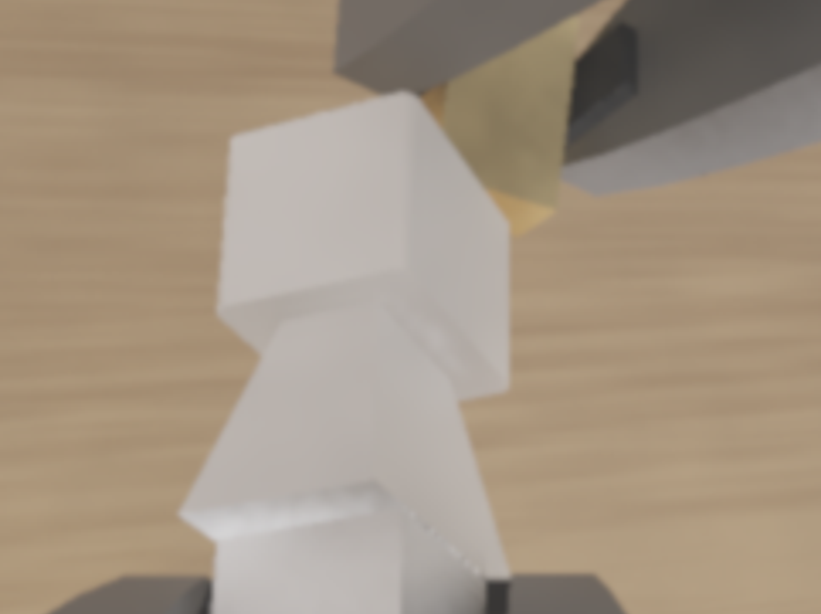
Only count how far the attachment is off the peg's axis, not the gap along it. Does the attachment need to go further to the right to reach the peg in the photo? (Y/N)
Y
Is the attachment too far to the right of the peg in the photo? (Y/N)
N
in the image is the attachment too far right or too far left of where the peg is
too far left
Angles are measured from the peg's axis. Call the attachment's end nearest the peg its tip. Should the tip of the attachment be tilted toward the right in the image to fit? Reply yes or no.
yes
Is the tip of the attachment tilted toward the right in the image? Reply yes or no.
no
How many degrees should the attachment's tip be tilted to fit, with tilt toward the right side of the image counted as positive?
5°
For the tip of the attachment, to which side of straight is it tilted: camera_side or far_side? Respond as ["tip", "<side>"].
["tip", "far_side"]
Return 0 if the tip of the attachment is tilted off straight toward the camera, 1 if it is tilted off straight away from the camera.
1
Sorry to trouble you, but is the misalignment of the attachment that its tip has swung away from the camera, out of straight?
Yes
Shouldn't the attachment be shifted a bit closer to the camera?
No
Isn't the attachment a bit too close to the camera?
Yes
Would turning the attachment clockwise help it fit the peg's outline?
No.
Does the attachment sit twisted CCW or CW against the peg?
It sits twisted 41° CW.
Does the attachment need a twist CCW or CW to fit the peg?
It needs a 41° twist CCW.
